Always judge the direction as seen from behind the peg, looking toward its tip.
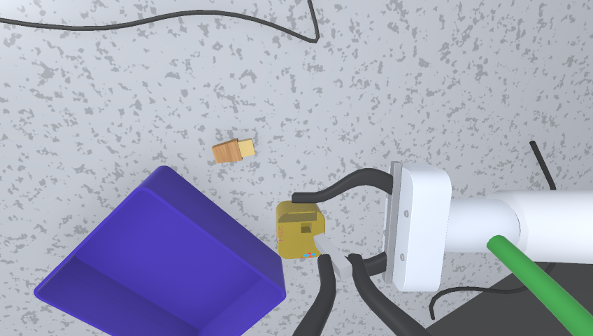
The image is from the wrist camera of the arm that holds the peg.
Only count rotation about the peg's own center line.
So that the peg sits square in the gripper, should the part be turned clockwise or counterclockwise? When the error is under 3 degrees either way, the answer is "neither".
clockwise
